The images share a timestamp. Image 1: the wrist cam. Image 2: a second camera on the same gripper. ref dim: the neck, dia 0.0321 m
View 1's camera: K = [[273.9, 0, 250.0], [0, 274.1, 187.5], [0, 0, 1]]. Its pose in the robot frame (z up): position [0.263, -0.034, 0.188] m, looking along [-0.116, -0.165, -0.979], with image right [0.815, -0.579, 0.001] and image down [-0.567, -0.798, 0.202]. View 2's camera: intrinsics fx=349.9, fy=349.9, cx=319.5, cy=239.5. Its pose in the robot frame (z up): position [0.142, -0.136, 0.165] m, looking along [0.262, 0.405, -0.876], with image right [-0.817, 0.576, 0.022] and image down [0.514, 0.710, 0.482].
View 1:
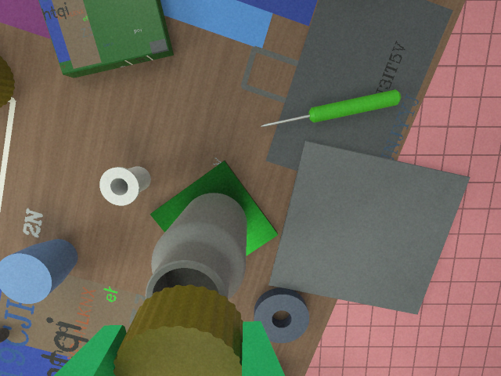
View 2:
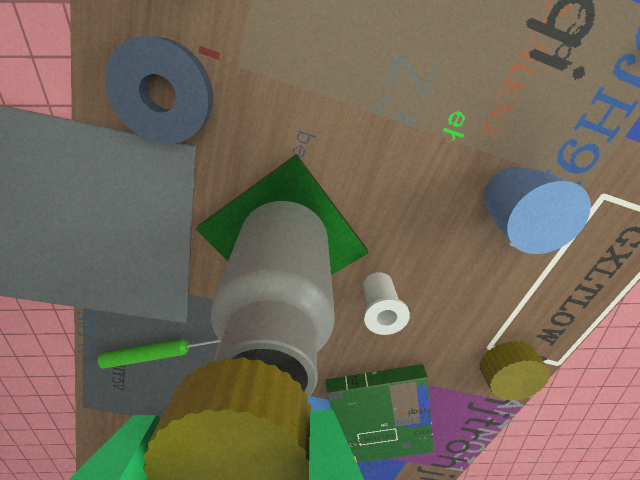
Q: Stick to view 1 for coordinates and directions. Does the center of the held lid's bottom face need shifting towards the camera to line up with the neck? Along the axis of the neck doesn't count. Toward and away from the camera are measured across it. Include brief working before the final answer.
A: View 1: leading end at [190, 328], neck at [186, 299]
View 2: leading end at [242, 414], neck at [264, 380]
Let g be the gap along the axis, d the offset away from view 1's camera, and s the offset to the right in view 1
s ≈ 5.0 mm
In view 1 it looks 8.4 mm out along the axis: 0.58 g + 0.81 d - 0.03 s = 8.4
In view 2 it looks 9.1 mm out along the axis: 0.78 g - 0.62 d - 0.11 s = 9.1
Solving: g = 13.2 mm, d = 1.1 mm
Answer: yes

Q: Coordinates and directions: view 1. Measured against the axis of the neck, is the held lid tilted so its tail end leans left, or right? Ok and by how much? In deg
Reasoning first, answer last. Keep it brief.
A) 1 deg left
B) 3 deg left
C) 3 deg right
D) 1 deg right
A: Leading end at [190, 328]
10 mm back along its center line: [183, 355]
If it were straight, that would be at [183, 351]
The difference has a component of 1.9 px right
At about 3.24 px/mm, that's 1.9 / 3.24 = 0.6 mm
Its tail end leans asin(0.6 / 10) = 3° that way, so its leading end points left
Answer: C

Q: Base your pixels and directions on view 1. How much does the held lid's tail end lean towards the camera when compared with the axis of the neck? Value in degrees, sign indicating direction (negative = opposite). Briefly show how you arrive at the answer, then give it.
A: If it were straight, the held lid would be seen about 40° from end-on
It's seen about 48° from end-on
Its tail end leans 48 - 40 = 8° away from the camera, so its leading end points towards the camera
Answer: -8
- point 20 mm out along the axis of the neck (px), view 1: [171, 336]
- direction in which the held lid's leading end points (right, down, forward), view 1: [-0.01, -0.35, 0.94]
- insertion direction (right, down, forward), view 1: [0.00, -0.20, 0.98]
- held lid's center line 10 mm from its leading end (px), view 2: [234, 448]
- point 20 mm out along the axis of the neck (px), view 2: [255, 445]
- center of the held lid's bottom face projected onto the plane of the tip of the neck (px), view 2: [249, 374]
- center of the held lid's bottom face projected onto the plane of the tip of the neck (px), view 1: [197, 305]

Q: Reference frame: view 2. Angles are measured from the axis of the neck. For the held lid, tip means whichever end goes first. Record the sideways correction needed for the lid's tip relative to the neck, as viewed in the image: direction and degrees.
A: Left, 2°

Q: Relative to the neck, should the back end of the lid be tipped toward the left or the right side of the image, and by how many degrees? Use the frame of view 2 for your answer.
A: Toward the right side, 2 degrees
